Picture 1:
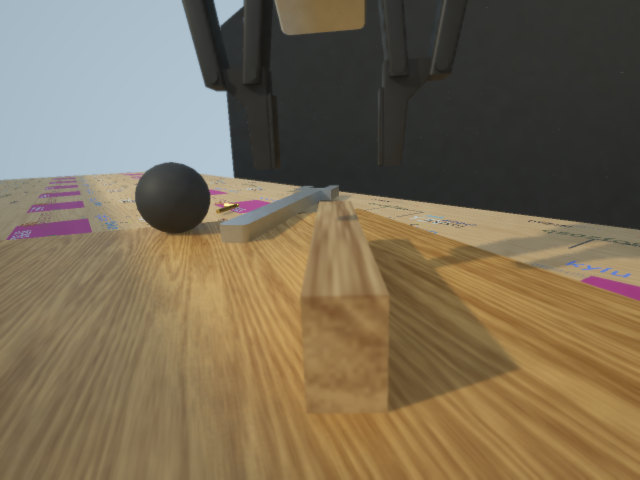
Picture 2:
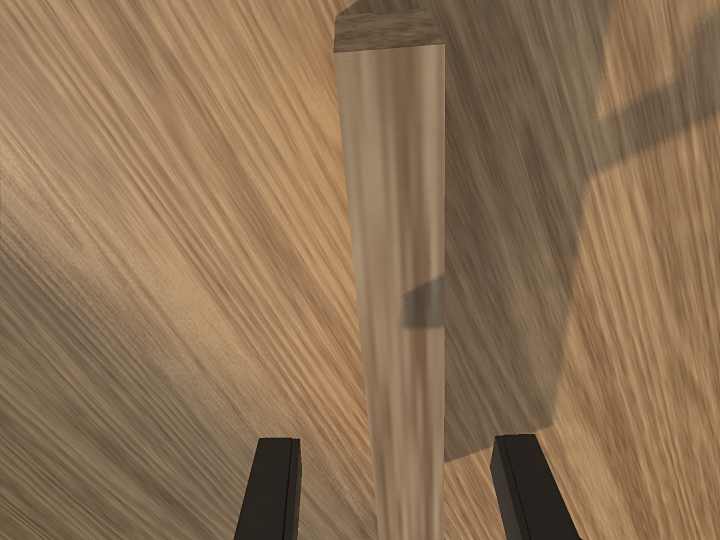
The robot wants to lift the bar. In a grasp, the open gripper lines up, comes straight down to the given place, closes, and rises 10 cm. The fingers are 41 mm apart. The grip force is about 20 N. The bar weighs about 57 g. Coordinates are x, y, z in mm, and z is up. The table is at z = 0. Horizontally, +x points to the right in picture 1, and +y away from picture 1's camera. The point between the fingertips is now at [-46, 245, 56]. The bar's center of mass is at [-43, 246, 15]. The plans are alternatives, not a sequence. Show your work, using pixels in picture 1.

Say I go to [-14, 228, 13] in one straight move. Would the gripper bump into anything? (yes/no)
Path of the gripper's tip: [327, 166] to [411, 277]
Height above the table: 56 mm to 13 mm
After 34 mm, a finger hits the bar at [324, 234].
Answer: yes

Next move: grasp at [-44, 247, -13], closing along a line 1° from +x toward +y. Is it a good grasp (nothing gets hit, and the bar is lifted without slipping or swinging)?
Open fingertips: [292, 322] and [381, 318]
Their height above the table: -13 mm
Way in: a finger hits the table at [382, 287].
Answer: No
